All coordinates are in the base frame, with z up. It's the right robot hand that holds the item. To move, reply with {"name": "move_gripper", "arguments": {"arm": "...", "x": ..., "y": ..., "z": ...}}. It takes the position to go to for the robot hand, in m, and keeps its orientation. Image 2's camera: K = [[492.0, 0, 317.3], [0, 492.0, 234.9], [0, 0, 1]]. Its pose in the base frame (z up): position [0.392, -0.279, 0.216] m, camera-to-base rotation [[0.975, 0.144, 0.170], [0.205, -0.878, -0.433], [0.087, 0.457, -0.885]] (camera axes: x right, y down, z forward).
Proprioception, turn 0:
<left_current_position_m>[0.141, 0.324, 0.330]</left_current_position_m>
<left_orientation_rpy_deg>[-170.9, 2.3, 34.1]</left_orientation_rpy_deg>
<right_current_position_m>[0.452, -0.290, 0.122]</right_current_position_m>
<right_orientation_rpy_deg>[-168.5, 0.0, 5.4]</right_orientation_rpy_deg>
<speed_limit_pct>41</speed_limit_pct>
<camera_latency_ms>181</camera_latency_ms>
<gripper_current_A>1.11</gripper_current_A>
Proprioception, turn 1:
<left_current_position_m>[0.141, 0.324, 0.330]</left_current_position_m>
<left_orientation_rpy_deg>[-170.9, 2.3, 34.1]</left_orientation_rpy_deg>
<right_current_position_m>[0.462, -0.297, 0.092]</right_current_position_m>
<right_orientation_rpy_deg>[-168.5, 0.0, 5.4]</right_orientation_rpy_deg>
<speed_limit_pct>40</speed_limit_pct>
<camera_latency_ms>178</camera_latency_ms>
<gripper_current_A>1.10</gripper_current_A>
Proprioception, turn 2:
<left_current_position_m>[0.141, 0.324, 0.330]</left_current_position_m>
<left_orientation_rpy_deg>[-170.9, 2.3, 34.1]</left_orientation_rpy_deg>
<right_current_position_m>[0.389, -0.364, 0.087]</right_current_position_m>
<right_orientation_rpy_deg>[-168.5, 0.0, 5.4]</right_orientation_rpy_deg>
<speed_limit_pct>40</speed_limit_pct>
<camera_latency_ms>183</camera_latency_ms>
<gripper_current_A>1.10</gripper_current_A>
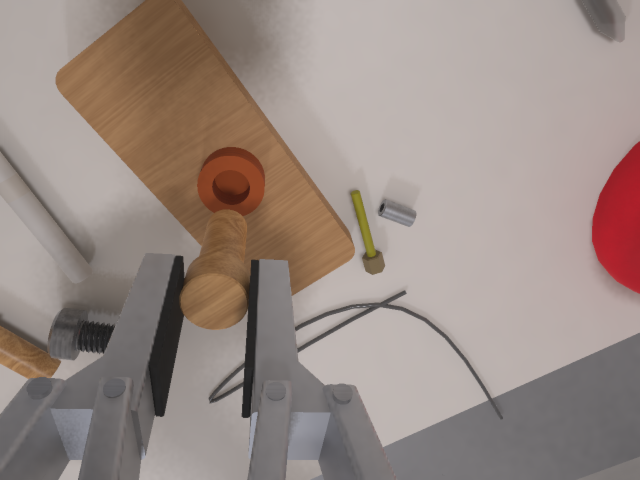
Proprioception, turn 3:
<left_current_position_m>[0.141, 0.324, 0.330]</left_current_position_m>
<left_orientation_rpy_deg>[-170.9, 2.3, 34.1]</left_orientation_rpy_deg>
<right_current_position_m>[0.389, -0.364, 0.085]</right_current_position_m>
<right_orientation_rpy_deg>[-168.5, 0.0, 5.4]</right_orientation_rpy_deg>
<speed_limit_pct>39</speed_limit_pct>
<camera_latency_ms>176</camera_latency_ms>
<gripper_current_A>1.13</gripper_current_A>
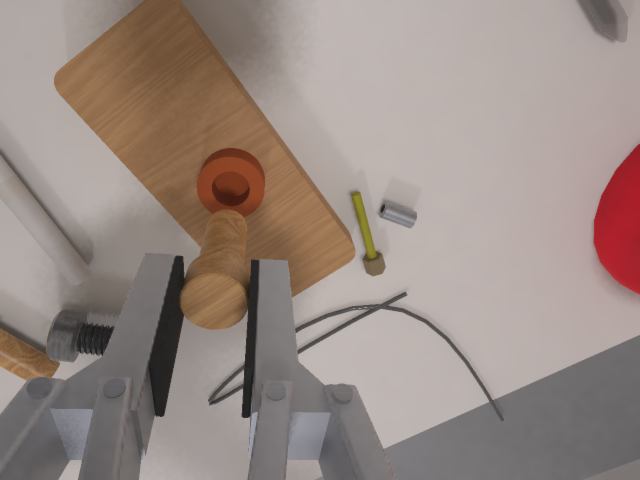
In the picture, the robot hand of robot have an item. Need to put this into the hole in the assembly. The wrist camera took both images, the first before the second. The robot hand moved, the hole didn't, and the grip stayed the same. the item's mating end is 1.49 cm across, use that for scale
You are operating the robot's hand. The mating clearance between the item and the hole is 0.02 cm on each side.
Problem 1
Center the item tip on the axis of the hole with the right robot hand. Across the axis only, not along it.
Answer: {"name": "move_gripper", "arguments": {"arm": "right", "x": 0.388, "y": -0.356, "z": 0.085}}
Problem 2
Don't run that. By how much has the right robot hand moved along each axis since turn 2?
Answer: [0.000, 0.000, -0.002]
